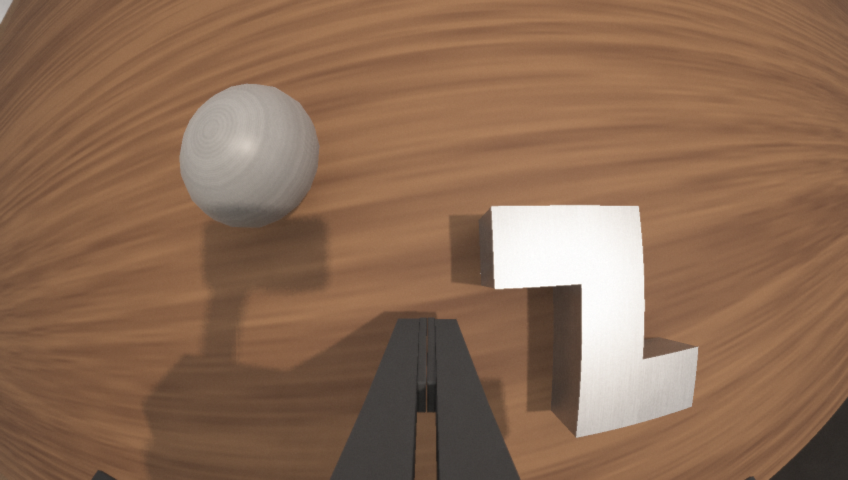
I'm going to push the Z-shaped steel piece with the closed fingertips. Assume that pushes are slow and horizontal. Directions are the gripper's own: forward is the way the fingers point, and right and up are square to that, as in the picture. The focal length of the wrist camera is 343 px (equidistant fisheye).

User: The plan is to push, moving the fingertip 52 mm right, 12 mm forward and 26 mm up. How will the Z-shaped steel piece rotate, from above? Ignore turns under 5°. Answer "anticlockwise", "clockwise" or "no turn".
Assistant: clockwise

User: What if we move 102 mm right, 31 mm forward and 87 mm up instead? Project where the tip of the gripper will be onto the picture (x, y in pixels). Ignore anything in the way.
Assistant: (680, 84)

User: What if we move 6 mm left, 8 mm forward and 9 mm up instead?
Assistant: (407, 295)

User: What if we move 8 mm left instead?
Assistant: (399, 331)
